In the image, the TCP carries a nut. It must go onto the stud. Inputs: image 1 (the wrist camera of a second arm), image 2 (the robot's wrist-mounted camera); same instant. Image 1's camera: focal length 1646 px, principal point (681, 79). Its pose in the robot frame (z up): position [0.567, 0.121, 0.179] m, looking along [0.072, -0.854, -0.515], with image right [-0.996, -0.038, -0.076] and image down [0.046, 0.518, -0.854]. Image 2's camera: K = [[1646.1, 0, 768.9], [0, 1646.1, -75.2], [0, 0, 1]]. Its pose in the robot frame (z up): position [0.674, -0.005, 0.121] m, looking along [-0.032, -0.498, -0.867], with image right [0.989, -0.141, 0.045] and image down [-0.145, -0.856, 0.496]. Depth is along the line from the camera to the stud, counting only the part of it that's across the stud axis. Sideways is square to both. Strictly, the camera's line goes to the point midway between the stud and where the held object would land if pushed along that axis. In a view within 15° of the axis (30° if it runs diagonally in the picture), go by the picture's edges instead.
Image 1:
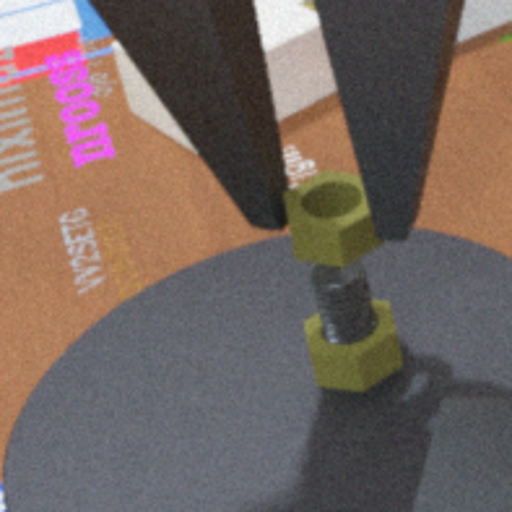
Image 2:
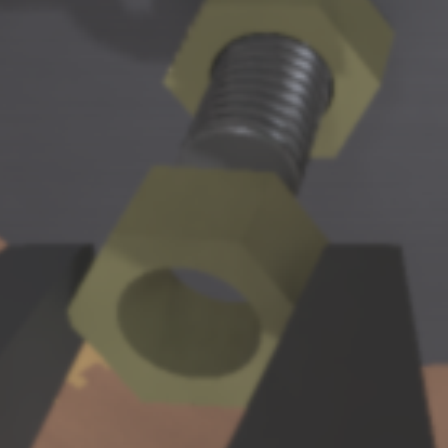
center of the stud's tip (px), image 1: (336, 270)
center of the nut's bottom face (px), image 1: (337, 237)
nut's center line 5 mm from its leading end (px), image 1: (333, 209)
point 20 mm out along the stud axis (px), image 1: (310, 154)
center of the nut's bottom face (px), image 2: (227, 249)
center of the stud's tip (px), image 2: (237, 177)
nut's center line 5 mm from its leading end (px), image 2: (199, 303)
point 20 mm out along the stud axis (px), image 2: (148, 414)
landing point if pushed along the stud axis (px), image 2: (243, 206)
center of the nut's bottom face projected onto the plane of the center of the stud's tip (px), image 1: (342, 260)
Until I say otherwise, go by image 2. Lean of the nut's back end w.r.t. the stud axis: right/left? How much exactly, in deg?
5 deg left
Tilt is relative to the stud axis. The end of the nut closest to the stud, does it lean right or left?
It leans right.
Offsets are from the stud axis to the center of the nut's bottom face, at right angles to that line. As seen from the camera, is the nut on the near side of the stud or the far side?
far
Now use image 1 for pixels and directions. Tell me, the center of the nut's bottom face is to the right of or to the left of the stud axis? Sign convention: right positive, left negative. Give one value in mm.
+1.1
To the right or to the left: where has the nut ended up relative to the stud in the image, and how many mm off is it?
To the right, 1.1 mm
